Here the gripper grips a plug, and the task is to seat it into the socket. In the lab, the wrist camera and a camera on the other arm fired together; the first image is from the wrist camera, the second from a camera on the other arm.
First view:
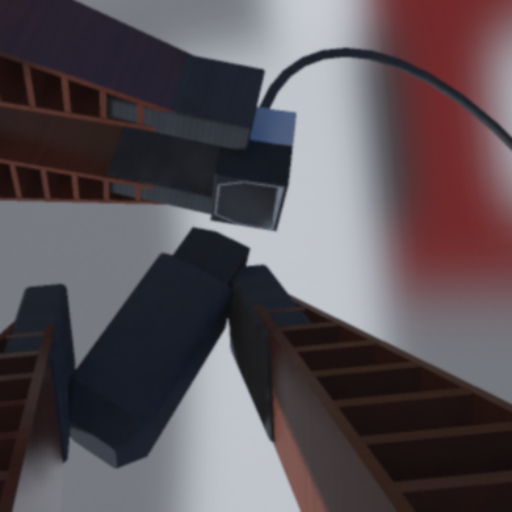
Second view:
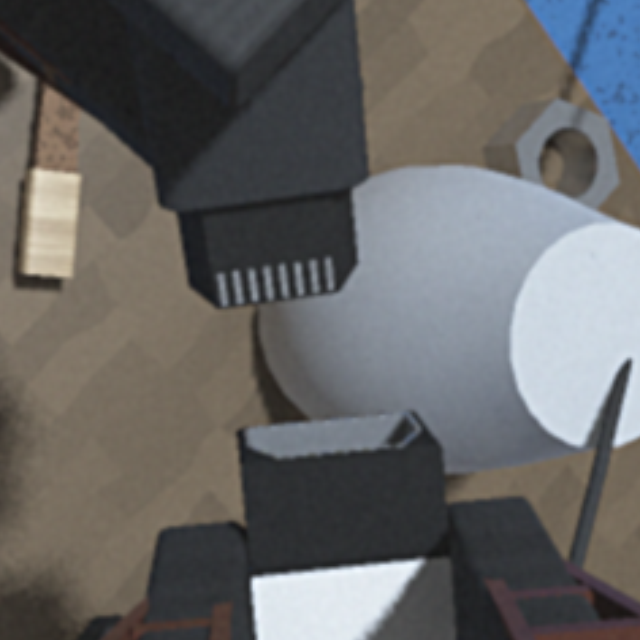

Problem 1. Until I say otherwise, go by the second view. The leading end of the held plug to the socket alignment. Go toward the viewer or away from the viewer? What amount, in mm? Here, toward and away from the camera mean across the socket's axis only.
away, 5 mm
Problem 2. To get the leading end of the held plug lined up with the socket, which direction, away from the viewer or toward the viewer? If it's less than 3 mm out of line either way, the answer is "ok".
away
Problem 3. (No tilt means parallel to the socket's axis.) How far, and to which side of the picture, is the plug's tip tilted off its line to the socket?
2° to the right
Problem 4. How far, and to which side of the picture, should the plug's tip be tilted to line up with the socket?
2° to the left
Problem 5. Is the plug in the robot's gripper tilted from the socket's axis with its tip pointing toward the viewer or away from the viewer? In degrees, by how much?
away, 20°
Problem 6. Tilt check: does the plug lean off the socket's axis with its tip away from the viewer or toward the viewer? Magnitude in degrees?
away, 20°
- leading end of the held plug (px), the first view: [218, 254]
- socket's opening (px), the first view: [247, 204]
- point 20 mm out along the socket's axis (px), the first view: [236, 273]
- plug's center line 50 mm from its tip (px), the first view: [96, 438]
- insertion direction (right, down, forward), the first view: [0.23, -0.80, 0.55]
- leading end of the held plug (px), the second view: [272, 270]
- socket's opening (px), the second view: [333, 435]
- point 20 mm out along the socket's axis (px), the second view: [318, 251]
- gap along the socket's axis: 19 mm
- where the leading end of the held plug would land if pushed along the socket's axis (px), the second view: [288, 450]
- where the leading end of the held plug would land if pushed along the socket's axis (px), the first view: [229, 189]
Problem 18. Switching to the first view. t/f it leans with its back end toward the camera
true
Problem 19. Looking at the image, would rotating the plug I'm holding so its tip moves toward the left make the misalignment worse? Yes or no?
No
